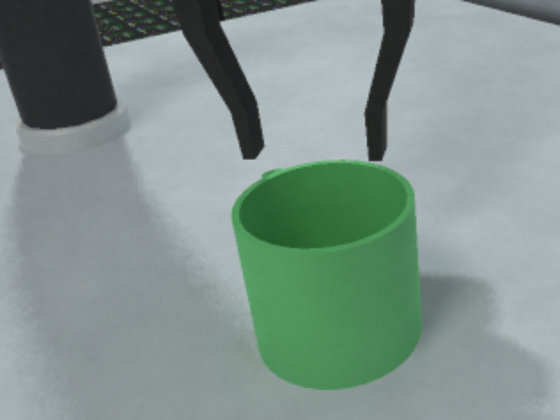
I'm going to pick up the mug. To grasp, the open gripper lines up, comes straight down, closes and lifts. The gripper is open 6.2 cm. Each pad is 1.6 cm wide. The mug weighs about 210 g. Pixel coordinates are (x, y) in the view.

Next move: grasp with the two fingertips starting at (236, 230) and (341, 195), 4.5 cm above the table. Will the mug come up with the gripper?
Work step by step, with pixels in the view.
Way in: clear.
The fingers overlap it by 2.0 cm from their tips.
Width at the pads: 1.1 cm
Once gripped, the pads press on it head-on.
Weight: about 210 g
Center of mass: (329, 274), 4.7 cm horizontally from the middle of where it's gripped
The pads can hold that.
Answer: Yes.
